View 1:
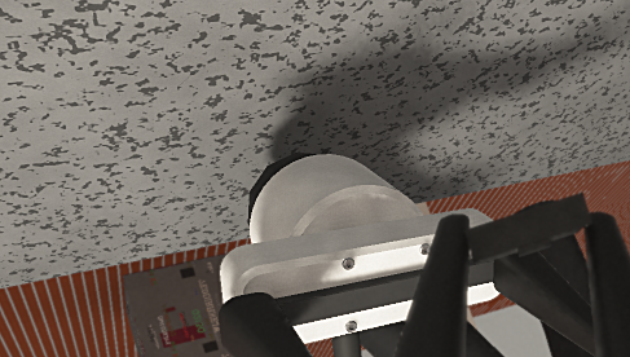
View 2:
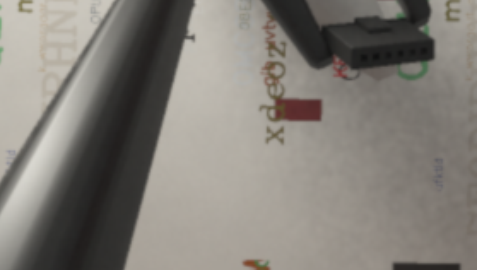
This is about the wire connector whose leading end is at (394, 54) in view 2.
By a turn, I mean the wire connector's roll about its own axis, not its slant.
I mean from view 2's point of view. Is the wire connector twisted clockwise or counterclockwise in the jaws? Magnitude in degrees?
Clockwise, 17°

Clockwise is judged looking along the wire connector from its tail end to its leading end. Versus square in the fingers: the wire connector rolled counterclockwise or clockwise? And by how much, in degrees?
Counterclockwise, 17°

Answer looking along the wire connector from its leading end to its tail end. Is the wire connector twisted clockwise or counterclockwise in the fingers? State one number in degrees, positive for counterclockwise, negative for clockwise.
-17

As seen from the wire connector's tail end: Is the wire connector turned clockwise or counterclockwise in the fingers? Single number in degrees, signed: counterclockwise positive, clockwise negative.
+17

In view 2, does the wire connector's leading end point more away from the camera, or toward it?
Toward
